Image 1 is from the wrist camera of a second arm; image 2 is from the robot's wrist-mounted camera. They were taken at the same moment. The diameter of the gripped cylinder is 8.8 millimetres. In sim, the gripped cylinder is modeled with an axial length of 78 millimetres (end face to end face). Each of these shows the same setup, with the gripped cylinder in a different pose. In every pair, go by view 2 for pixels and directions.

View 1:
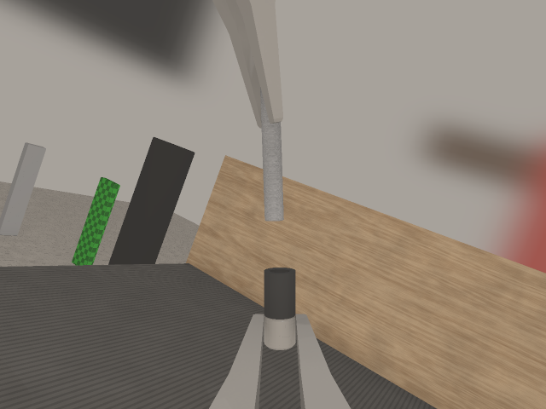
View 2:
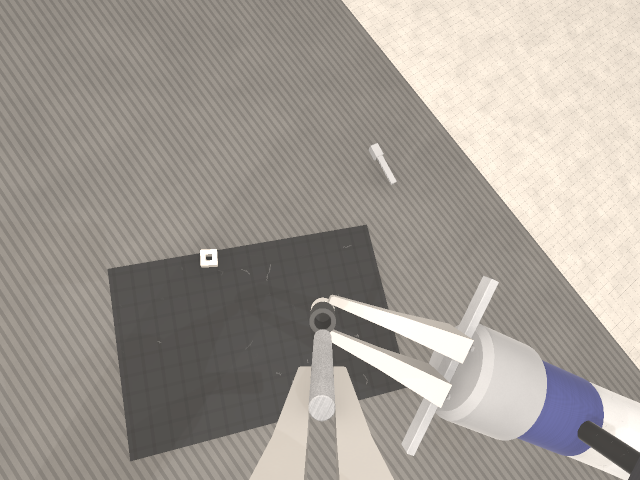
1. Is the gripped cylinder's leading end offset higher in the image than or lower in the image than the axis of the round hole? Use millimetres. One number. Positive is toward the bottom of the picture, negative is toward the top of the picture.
2.8
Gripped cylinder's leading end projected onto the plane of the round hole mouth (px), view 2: (322, 326)
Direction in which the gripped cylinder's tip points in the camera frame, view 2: [-0.01, -0.09, 1.00]

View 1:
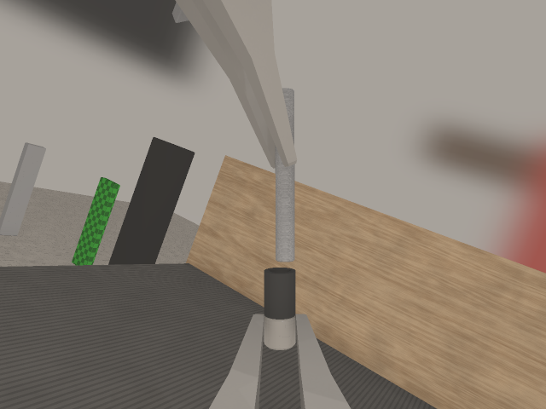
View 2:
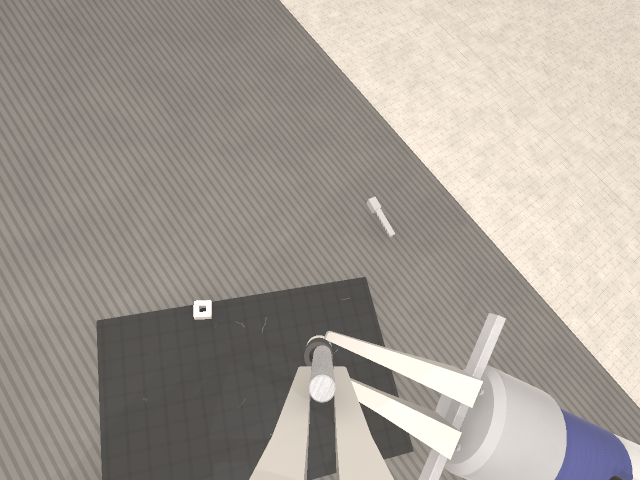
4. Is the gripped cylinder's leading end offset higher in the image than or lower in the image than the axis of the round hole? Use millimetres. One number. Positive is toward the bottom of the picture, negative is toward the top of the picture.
-1.8
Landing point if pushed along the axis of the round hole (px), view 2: (322, 352)
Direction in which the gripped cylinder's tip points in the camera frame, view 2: [-0.01, 0.10, 0.99]

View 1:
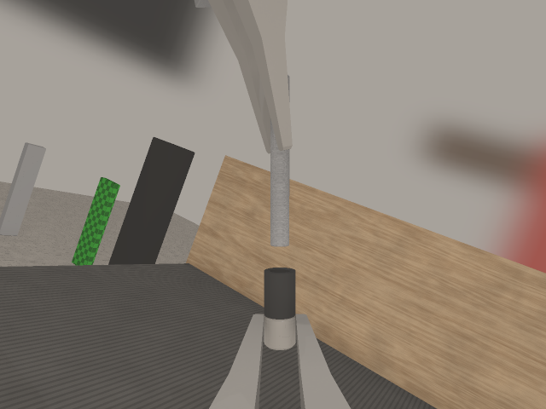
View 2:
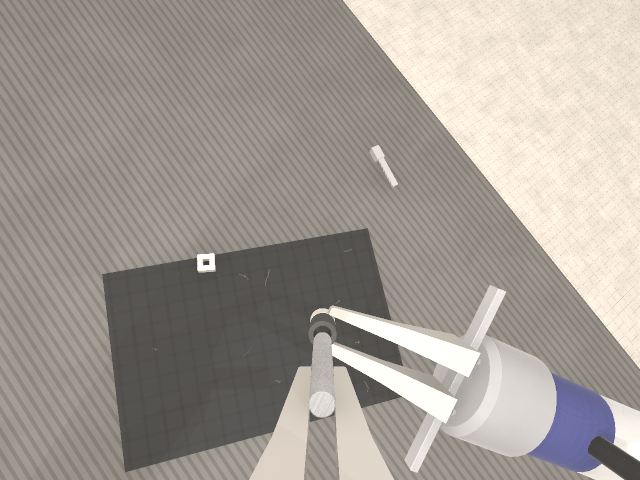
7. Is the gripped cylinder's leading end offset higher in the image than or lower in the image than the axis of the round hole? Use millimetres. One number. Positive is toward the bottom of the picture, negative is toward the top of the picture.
0.0
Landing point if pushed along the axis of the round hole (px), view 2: (322, 334)
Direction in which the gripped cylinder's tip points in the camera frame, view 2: [-0.01, -0.05, 1.00]

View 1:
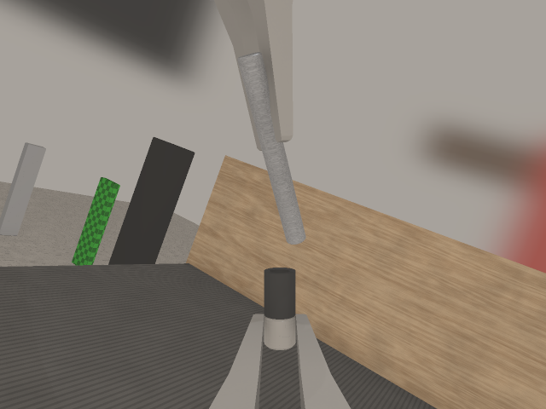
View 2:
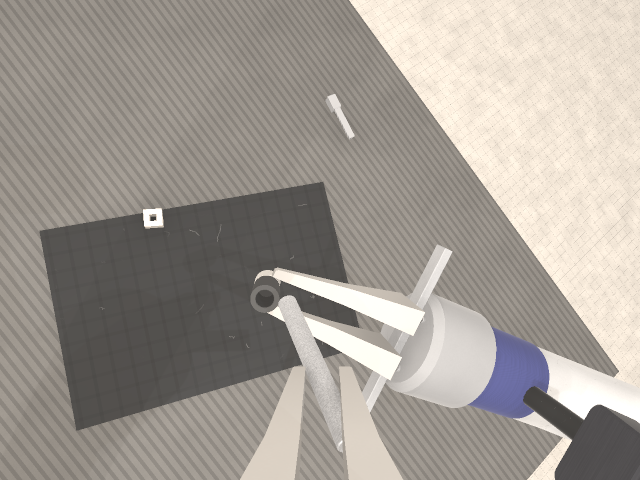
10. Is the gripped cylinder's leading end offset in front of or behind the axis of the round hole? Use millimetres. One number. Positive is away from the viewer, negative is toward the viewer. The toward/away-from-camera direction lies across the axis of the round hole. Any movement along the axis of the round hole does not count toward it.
-3.8
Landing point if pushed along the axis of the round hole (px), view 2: (286, 293)
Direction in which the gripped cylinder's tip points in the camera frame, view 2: [-0.35, -0.52, 0.78]

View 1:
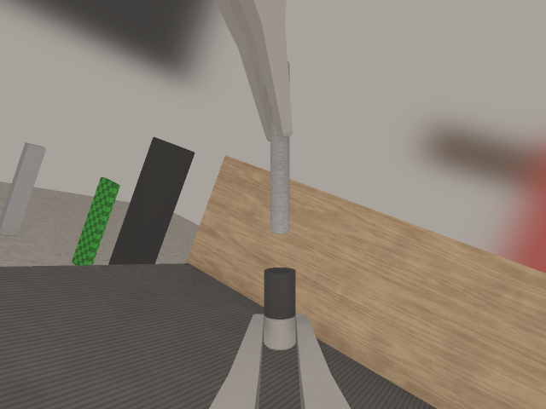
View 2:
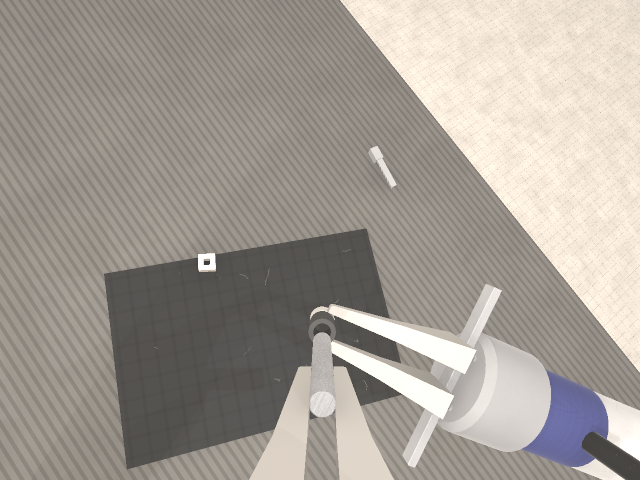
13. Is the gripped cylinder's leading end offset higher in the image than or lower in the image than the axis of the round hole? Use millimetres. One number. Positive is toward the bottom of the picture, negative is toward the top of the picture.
0.0
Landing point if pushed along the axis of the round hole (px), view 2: (322, 332)
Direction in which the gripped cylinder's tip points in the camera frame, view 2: [-0.02, -0.05, 1.00]
